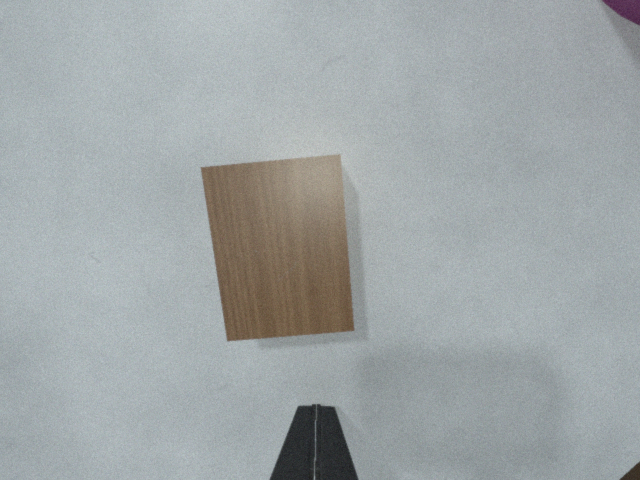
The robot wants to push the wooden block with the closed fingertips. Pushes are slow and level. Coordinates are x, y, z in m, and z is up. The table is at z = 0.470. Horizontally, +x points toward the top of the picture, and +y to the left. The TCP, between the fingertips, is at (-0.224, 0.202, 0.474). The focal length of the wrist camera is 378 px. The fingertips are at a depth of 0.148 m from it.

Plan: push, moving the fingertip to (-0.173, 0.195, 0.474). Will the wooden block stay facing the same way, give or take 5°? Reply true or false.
false

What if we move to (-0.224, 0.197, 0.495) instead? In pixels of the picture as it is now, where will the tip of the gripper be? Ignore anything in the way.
(328, 453)

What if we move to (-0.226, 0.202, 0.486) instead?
(315, 439)
